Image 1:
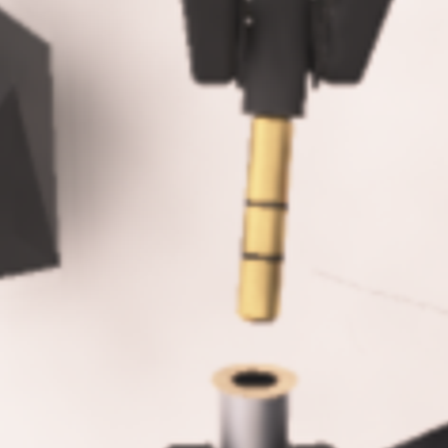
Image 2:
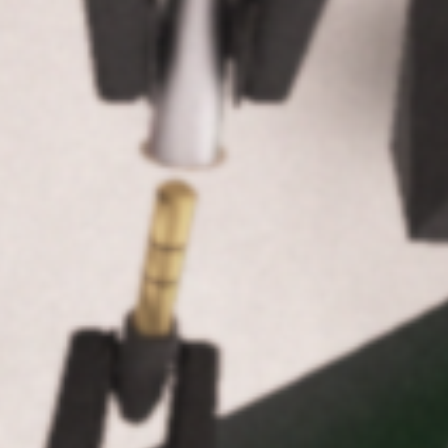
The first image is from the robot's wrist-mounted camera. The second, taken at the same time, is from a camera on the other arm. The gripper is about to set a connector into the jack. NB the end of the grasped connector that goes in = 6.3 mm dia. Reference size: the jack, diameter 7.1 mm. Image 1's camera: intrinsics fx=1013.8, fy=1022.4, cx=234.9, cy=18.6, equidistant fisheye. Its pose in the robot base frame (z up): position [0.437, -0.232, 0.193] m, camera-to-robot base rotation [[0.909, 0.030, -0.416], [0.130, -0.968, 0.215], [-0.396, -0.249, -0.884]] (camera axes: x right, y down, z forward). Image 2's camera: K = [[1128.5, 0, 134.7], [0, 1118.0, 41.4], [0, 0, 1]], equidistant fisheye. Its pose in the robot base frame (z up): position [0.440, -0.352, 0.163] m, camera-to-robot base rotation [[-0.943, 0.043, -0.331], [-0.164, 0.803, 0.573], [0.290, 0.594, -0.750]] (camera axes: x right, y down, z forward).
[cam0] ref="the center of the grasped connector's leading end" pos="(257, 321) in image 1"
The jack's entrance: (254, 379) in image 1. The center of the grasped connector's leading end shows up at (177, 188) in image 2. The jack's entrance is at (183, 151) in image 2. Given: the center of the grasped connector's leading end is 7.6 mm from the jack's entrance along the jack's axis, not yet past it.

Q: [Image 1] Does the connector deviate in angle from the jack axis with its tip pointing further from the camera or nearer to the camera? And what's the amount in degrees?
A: Nearer, 14°

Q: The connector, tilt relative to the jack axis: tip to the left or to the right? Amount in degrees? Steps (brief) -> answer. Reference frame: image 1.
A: Tip at (257, 321)
30 mm back along its center line: (273, 115)
If it were straight, that would be at (259, 116)
The difference has a component of 14.3 px to the right
At about 7.01 px/mm, that's 14.3 / 7.01 = 2.0 mm
Its tail end leans asin(2.0 / 30) = 4° that way, so its tip points to the left
Answer: Left, 4°
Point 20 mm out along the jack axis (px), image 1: (256, 247)
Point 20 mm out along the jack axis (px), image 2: (171, 273)
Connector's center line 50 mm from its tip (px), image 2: (137, 398)
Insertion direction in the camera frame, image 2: [0.07, -0.95, -0.32]
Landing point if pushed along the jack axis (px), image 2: (181, 141)
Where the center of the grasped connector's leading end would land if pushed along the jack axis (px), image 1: (256, 370)
